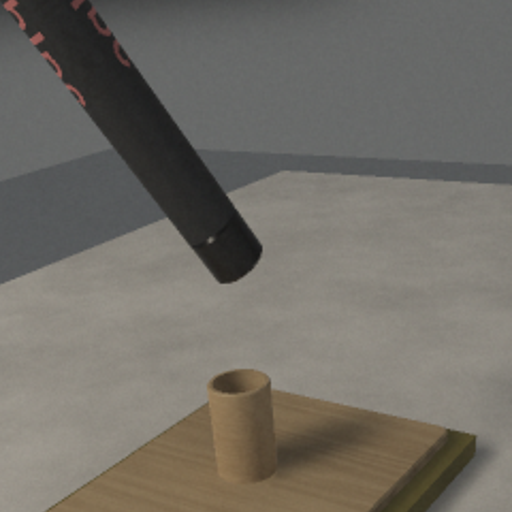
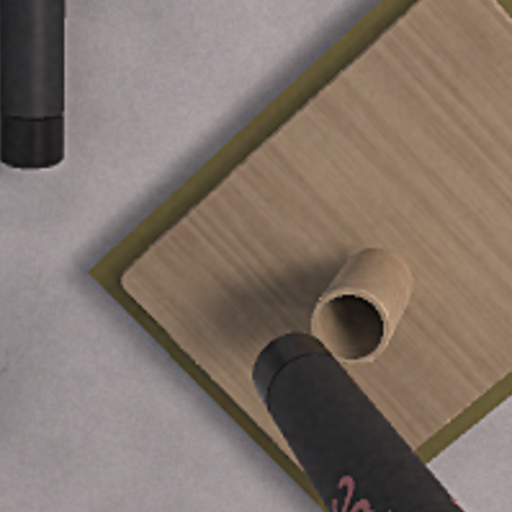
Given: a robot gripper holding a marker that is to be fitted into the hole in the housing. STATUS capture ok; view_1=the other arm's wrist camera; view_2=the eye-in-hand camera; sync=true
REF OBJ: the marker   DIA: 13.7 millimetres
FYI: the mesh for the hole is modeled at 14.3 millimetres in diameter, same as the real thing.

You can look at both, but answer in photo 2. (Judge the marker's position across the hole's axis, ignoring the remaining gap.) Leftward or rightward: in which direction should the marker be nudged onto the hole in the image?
Rightward

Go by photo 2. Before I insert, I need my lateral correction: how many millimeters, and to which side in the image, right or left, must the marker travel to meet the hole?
3 mm, right

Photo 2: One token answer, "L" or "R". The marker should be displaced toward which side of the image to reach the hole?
R

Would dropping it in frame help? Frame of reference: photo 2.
Yes

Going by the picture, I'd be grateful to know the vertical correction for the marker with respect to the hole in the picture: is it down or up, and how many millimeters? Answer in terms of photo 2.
Down, 5 mm

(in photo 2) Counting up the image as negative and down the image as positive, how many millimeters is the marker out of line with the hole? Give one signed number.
-5 mm

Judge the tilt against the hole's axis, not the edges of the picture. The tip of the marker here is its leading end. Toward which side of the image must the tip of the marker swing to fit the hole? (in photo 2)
Right

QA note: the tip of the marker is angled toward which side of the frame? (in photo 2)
Left

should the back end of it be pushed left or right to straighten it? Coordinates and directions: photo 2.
left
